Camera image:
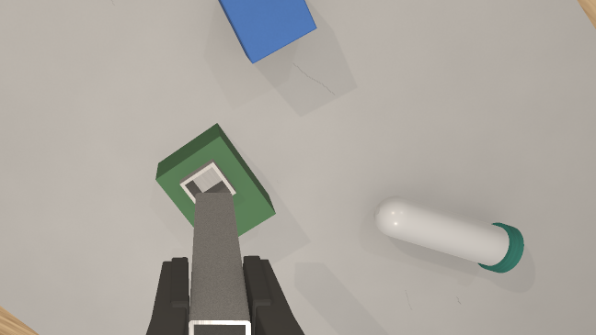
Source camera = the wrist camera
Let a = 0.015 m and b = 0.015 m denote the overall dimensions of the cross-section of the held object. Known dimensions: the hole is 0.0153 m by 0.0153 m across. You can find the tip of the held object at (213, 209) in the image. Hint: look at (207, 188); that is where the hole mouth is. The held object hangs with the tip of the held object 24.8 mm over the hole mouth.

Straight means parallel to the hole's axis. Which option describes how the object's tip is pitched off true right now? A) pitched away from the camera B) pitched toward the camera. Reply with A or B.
A
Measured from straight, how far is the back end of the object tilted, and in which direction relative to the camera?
3°, toward the camera
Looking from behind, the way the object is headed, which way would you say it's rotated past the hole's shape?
Clockwise.
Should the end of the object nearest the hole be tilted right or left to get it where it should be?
left
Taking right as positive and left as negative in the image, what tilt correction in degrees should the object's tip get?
-2°
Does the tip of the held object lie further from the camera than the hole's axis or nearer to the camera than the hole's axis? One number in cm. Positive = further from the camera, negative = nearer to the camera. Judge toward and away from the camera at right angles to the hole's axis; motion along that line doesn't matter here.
-0.08
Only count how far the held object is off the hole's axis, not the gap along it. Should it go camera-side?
No.
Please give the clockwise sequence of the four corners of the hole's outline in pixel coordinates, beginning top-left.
(184, 185), (212, 166), (231, 192), (203, 209)
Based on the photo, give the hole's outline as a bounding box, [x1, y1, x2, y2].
[184, 166, 231, 209]
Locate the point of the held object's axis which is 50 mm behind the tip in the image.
(216, 270)
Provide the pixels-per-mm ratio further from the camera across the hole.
2.0
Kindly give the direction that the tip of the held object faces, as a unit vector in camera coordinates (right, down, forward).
[0.04, -0.34, 0.94]
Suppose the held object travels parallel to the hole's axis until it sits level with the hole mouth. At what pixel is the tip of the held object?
(211, 186)
